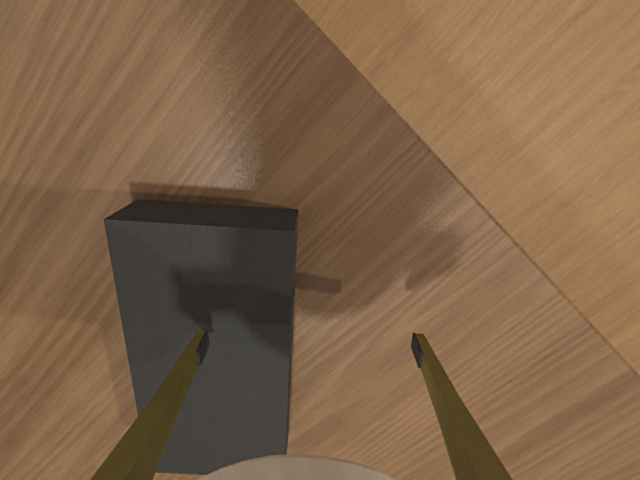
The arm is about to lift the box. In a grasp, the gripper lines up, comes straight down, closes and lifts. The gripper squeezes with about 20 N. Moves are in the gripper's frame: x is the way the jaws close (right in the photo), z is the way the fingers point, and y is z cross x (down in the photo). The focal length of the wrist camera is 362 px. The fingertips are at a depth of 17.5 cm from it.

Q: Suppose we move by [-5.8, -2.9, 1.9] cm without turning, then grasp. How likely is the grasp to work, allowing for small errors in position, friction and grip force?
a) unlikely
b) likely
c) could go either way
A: c

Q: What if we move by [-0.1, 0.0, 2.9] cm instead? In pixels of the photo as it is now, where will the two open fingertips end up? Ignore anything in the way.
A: [222, 305] and [397, 306]

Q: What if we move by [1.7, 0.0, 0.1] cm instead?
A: [245, 336] and [446, 338]

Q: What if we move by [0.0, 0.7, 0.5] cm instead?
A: [213, 342] and [407, 343]

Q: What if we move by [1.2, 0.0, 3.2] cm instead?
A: [245, 301] and [418, 303]

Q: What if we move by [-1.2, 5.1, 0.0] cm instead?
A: [197, 414] and [379, 416]

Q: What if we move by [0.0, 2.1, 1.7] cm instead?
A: [222, 348] and [400, 349]
